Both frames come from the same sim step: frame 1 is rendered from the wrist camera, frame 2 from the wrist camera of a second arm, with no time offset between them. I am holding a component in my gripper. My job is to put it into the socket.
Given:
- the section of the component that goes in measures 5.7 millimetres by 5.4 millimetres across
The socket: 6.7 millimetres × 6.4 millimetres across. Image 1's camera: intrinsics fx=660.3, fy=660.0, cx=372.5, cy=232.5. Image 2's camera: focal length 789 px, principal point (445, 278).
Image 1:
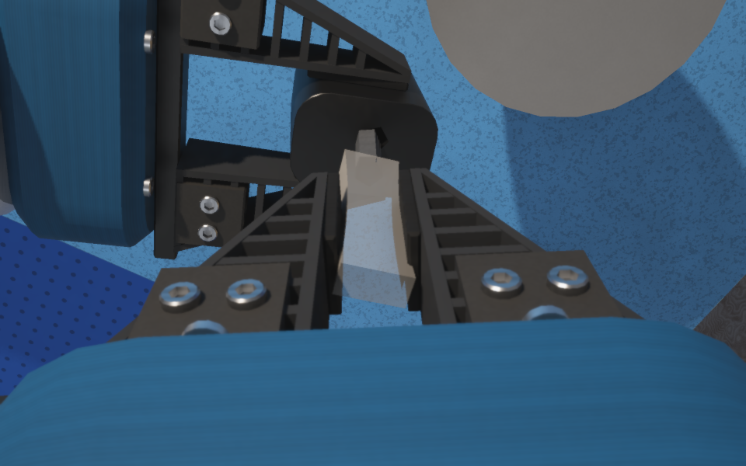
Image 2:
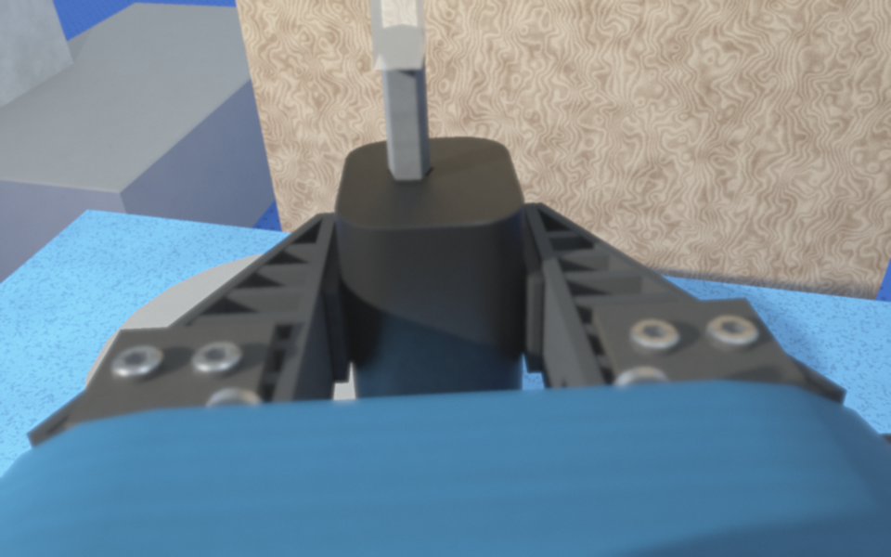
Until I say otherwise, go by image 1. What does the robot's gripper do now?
Swing the component's tail end 4° to the right and 2° away from the viewer, pivoting on its tip. Turn it 5° anticlockwise, as seen from its tail end. Move the component 1.4 mm to the right and 0.8 mm away from the viewer. Then guide it straight in.

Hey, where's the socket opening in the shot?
(373, 139)

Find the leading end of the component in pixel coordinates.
(367, 139)

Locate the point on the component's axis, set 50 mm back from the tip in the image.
(372, 251)

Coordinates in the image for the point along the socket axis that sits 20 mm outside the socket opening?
(383, 177)

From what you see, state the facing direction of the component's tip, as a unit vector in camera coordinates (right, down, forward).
[-0.02, -0.49, 0.87]

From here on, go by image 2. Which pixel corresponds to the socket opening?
(410, 171)

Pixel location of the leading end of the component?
(409, 172)

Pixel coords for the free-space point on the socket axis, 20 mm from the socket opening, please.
(401, 22)

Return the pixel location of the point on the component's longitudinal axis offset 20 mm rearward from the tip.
(399, 23)

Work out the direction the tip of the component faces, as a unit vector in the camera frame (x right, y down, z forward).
[0.04, 0.84, 0.54]

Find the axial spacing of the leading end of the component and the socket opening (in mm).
0.5 mm

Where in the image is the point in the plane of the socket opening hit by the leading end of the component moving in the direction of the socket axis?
(409, 175)

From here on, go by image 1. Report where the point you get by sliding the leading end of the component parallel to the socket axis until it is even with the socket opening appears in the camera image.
(367, 138)
